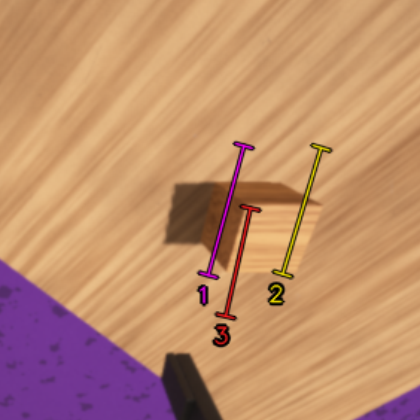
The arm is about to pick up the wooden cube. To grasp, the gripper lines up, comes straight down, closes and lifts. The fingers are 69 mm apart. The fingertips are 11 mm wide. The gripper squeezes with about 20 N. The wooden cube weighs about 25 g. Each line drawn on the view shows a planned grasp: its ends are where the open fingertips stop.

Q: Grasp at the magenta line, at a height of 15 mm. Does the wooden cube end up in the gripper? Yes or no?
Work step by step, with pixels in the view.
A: Open fingertips: (208, 275) and (243, 145)
Way in: clear.
The fingers overlap it by 20 mm from their tips.
Width at the pads: 34 mm
Once gripped, the pads press on it head-on.
Weight: about 25 g
Center of mass: (254, 225), 16 mm horizontally from the middle of where it's gripped
The pads can hold that.
Answer: Yes
